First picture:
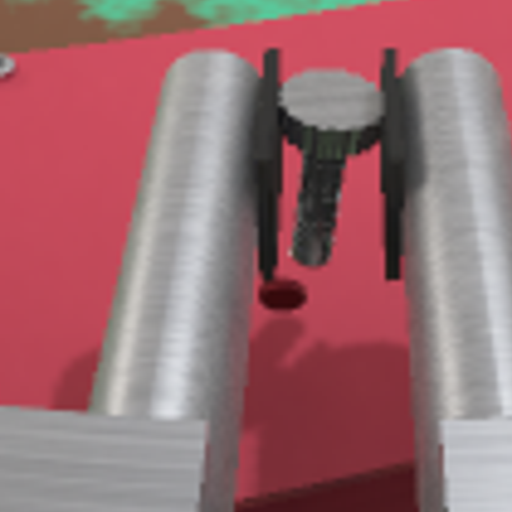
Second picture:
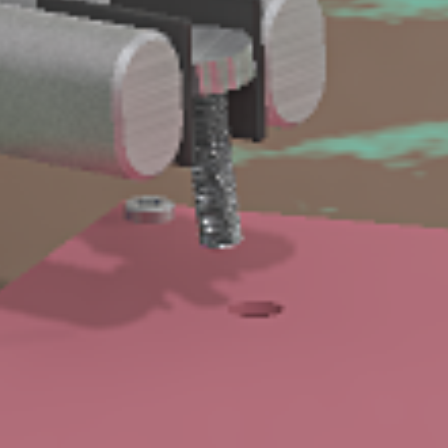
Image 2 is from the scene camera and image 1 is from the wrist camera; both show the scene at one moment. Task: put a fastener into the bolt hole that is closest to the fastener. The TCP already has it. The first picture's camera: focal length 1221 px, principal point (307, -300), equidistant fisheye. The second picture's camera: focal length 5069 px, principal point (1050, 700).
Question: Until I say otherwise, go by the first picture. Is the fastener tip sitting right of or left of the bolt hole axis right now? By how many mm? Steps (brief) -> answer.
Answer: Tip at (310, 255), bolt hole at (282, 294)
Gap along the axis ≈ 8.6 mm
Pushed straight in, it lands at (311, 305)
Its miss has a component of 28.7 px right
Scale that way ≈ 8.13 px/mm
Offset = 28.7 / 8.13 = 3.5 mm
Final answer: 3.5 mm right
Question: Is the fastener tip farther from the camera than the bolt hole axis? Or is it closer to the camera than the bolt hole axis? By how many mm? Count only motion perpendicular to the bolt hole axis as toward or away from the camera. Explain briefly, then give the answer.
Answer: The first picture: tip at (310, 255), bolt hole at (282, 294)
The second picture: tip at (220, 242), bolt hole at (256, 309)
Let g be the gap along the axis, d the offset away from the first picture's camera, and s the offset to the right in the first picture
s ≈ 3.5 mm
In the first picture it looks 4.7 mm out along the axis: 0.72 g + 0.69 d - 0.01 s = 4.7
In the second picture it looks 7.7 mm out along the axis: 0.95 g - 0.17 d - 0.25 s = 7.7
Solving: g = 8.6 mm, d = -2.2 mm
Final answer: 2.2 mm closer
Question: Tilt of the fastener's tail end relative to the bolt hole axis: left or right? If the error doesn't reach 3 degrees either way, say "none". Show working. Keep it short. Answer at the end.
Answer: Tip at (310, 255)
20 mm back along its center line: (329, 125)
If it were straight, that would be at (307, 124)
The difference has a component of 21.5 px right
At about 9.08 px/mm, that's 21.5 / 9.08 = 2.4 mm
Its tail end leans asin(2.4 / 20) = 7° that way, so its tip points left
Final answer: right
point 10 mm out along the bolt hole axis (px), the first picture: (280, 236)
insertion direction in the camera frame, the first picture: [0.02, 0.96, 0.27]
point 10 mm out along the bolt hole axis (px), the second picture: (253, 225)
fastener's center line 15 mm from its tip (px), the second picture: (206, 118)
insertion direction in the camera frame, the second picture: [-0.03, 0.93, 0.37]
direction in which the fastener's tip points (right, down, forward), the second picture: [0.03, 0.89, 0.46]
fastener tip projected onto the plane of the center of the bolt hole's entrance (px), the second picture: (223, 314)
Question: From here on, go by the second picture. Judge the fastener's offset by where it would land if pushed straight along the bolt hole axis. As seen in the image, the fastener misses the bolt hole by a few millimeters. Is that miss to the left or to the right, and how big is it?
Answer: To the left, 3.7 mm
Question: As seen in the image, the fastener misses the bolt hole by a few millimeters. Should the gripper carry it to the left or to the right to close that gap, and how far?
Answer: To the right, 3.7 mm
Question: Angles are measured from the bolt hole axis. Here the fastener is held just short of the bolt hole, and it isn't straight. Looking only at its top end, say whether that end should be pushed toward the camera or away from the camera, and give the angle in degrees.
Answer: Away from the camera, 5°
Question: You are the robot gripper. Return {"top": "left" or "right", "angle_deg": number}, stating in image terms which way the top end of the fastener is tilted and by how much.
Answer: {"top": "left", "angle_deg": 4}
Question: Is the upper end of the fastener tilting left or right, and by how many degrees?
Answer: Left, 4 degrees
